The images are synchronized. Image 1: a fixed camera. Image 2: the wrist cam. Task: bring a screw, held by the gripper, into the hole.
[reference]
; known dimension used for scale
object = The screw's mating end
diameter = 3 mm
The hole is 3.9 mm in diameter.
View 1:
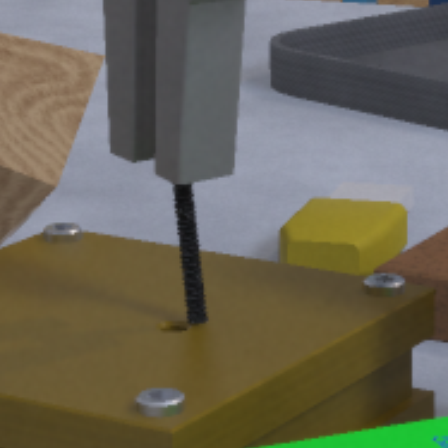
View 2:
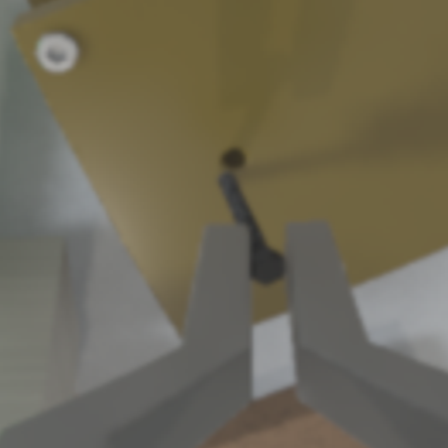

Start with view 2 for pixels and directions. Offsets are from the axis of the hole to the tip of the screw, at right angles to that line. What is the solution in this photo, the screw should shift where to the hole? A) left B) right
B

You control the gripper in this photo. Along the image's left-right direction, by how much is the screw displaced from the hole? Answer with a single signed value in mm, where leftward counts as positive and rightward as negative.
+1.9 mm

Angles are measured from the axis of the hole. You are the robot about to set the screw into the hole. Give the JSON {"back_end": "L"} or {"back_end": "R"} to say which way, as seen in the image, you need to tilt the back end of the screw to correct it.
{"back_end": "L"}

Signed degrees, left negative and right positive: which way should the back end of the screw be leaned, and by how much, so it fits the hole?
-7°

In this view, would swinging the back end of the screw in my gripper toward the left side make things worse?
No

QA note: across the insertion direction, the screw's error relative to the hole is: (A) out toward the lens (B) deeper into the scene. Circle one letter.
B

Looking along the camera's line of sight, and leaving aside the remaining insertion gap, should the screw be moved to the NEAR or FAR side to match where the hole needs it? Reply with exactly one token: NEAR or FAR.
NEAR
